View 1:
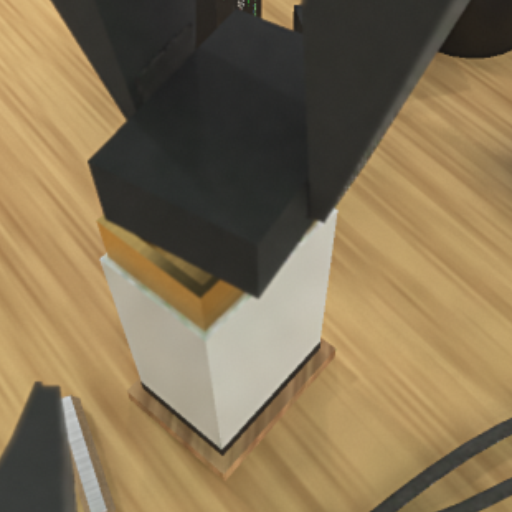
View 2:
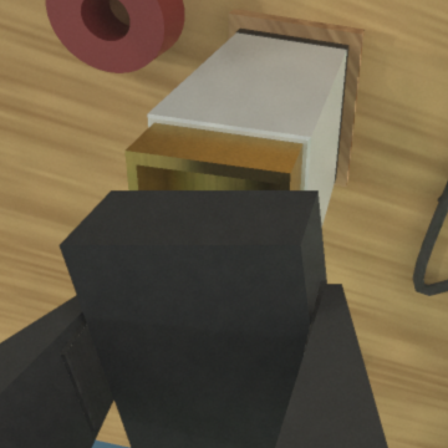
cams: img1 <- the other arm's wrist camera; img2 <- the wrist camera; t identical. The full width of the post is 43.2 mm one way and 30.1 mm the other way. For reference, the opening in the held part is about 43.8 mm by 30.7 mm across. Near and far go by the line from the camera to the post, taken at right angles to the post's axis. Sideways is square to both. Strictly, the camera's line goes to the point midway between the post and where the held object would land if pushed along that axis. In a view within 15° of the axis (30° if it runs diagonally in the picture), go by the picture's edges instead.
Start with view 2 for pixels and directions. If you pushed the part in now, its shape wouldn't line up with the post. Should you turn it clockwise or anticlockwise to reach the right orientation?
Turn it clockwise.
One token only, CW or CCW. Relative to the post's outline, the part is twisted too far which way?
CCW
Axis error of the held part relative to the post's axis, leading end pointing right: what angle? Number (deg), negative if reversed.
0
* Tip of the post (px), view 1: (217, 195)
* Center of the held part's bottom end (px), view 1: (247, 174)
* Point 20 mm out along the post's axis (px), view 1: (211, 128)
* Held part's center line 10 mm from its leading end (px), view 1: (246, 138)
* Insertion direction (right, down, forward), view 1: [0.02, 0.54, 0.84]
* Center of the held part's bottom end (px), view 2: (237, 302)
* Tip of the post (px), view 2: (210, 257)
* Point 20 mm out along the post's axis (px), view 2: (174, 324)
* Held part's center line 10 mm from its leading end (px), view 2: (221, 339)
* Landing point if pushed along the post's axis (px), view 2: (254, 261)
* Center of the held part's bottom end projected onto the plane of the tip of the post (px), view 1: (248, 214)
